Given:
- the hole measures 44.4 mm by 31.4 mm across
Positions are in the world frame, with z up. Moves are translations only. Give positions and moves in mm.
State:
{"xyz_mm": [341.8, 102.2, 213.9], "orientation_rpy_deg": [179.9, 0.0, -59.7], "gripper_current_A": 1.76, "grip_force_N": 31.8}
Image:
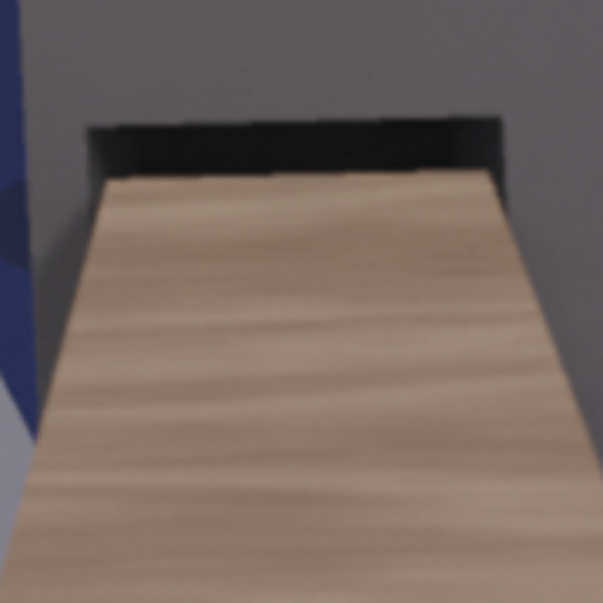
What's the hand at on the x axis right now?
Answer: 341.8
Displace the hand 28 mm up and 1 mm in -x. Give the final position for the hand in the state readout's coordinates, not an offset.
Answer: [340.8, 102.2, 241.9]
